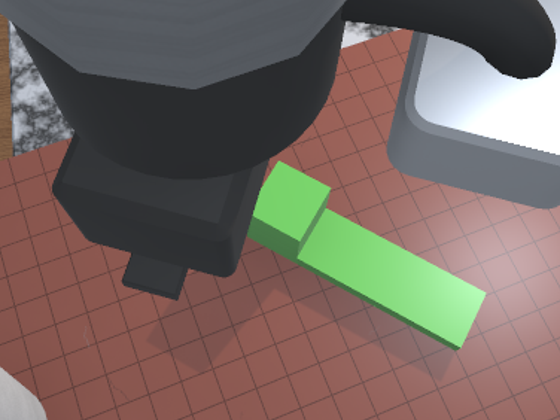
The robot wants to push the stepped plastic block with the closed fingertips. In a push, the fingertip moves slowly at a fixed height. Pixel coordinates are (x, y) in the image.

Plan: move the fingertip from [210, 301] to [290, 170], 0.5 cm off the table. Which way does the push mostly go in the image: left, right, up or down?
up

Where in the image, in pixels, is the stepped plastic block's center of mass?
[333, 242]

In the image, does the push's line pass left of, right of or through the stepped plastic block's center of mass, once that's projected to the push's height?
Left of it

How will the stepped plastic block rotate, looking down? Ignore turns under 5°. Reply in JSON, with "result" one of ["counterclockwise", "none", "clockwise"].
{"result": "clockwise"}
